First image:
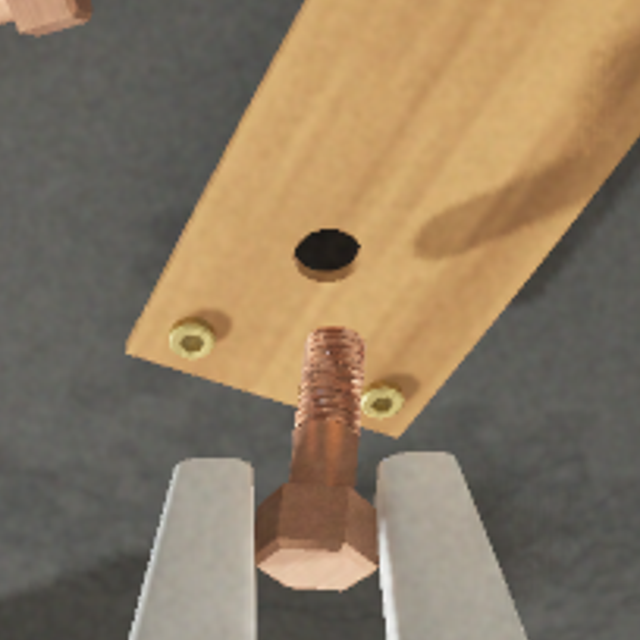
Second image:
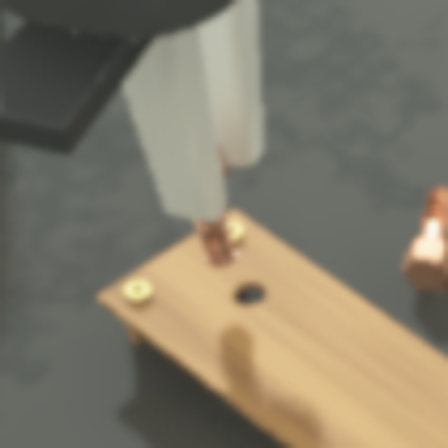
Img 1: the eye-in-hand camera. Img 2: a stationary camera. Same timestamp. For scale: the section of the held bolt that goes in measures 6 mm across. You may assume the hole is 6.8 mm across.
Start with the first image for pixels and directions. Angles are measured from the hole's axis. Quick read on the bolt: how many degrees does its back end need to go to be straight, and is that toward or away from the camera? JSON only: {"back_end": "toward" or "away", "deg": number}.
{"back_end": "toward", "deg": 10}
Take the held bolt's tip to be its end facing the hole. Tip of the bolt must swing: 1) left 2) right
1
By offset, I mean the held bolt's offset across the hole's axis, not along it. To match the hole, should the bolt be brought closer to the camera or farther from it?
Closer
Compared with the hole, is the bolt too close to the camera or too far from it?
Too far
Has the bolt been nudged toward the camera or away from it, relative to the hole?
Away from it
